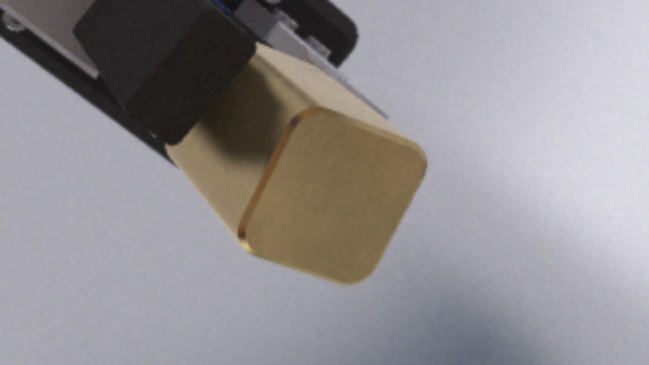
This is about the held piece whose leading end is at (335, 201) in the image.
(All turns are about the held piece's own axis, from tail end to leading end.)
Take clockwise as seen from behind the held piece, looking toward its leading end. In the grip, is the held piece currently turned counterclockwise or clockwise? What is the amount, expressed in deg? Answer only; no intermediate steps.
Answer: Clockwise, 15.5 degrees

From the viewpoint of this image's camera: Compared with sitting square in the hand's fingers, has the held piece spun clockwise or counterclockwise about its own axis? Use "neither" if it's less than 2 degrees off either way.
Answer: Counterclockwise

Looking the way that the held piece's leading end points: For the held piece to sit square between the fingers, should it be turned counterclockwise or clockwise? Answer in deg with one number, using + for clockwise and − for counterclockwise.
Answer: -15.5
